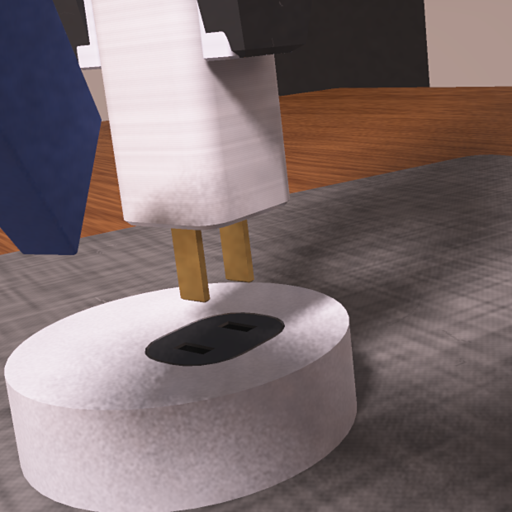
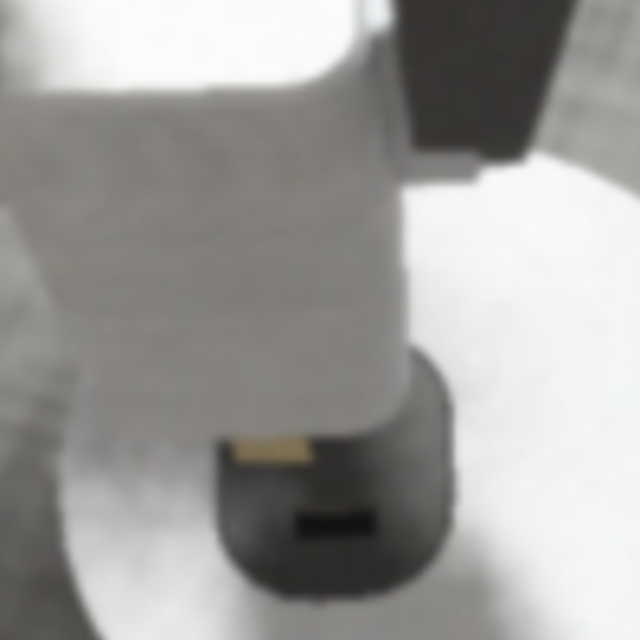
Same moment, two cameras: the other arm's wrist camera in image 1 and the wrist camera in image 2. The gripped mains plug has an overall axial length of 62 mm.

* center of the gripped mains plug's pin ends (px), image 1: [218, 290]
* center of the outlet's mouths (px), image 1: [216, 337]
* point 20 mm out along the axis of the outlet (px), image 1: [204, 241]
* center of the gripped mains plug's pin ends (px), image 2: [276, 391]
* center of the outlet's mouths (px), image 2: [334, 460]
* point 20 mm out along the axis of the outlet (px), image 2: [312, 363]
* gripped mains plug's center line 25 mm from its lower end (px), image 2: [240, 249]
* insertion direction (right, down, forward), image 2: [0.05, 0.48, 0.87]
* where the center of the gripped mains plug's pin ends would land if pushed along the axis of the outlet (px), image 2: [290, 442]
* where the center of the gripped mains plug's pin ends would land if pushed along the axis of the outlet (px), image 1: [224, 343]
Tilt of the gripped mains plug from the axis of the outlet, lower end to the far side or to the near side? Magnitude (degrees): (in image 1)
0 degrees
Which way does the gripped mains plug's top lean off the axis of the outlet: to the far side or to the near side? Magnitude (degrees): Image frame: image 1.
0 degrees
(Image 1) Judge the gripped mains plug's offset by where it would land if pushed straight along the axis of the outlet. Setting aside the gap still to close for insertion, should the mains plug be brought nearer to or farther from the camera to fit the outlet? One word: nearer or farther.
farther
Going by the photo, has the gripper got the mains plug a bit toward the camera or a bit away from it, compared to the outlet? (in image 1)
A bit toward the camera, 4.5 mm.
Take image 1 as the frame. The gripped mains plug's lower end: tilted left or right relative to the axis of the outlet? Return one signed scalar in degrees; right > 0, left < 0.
0
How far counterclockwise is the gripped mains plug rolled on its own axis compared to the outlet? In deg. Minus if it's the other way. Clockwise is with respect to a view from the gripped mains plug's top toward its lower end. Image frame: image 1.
0
